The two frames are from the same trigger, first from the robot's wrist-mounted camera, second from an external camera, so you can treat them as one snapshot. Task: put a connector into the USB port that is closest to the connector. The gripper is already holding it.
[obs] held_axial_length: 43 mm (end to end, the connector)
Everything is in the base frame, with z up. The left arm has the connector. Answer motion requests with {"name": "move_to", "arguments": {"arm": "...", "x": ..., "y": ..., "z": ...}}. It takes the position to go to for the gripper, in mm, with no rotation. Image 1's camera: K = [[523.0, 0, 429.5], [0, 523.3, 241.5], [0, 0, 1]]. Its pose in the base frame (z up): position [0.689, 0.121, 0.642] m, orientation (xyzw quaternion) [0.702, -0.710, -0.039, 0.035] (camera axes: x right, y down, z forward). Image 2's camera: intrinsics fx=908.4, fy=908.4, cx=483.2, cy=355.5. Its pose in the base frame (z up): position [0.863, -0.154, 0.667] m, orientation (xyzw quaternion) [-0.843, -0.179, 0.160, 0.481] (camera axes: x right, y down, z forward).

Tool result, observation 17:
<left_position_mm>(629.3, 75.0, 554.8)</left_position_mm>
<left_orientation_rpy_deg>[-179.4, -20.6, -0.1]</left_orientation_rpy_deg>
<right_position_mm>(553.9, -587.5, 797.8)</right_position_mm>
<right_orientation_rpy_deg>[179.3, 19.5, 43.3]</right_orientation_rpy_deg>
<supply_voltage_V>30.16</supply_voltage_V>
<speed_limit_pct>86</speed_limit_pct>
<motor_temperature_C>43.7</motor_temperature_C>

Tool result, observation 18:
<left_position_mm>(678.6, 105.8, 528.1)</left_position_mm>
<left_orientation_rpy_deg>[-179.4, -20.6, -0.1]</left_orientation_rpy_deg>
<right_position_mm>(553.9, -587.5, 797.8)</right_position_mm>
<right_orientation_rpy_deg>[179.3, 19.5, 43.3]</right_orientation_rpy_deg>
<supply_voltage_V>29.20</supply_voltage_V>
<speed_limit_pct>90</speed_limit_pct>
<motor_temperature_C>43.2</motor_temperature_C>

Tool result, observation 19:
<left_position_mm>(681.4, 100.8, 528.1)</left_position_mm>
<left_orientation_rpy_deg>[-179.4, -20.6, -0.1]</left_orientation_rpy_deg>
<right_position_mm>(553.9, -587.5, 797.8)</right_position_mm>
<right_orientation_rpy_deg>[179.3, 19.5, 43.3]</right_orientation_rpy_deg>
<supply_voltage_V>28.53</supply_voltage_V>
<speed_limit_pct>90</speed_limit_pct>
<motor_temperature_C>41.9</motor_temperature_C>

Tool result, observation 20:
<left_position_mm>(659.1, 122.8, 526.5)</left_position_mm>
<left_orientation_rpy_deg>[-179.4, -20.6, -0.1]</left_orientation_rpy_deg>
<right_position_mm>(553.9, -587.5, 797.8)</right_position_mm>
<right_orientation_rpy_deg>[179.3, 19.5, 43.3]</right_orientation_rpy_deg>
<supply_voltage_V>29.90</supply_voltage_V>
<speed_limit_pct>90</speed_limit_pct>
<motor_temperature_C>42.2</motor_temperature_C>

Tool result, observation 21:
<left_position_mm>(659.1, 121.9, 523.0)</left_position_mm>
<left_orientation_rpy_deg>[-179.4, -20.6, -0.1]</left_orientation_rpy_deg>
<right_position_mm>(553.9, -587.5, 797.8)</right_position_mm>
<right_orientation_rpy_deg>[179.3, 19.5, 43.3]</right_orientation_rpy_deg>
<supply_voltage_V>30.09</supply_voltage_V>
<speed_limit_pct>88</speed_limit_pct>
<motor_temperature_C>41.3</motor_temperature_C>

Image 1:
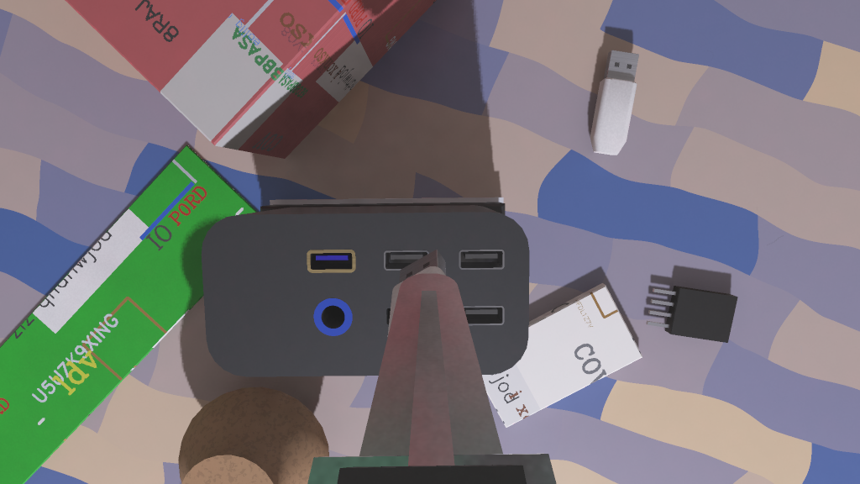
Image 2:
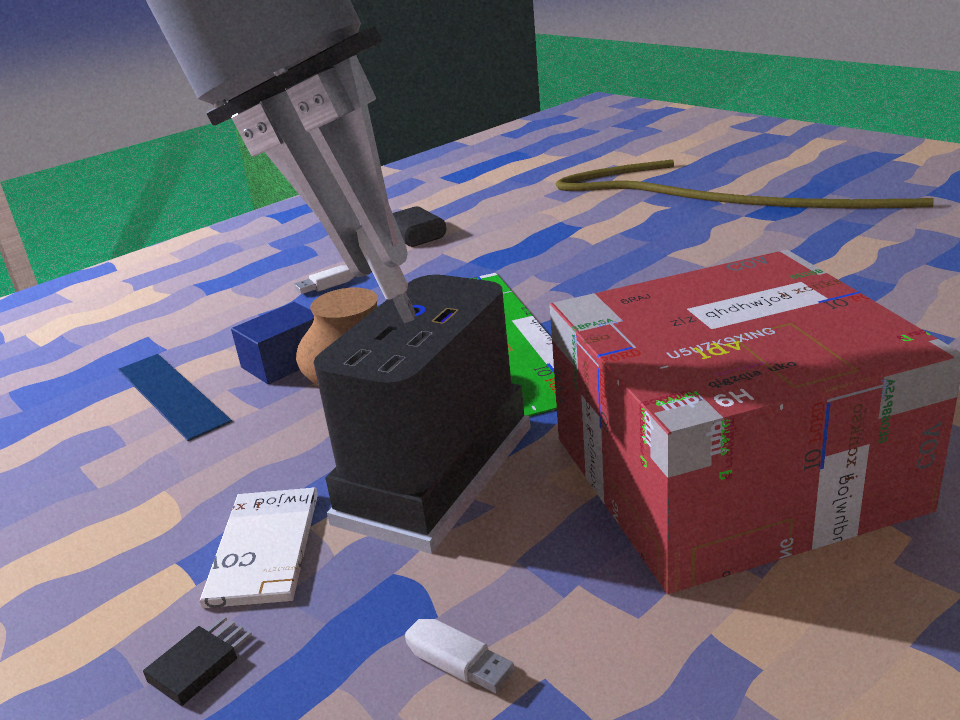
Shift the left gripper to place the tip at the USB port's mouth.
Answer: {"name": "move_to", "arguments": {"arm": "left", "x": 658.8, "y": 126.9, "z": 510.6}}
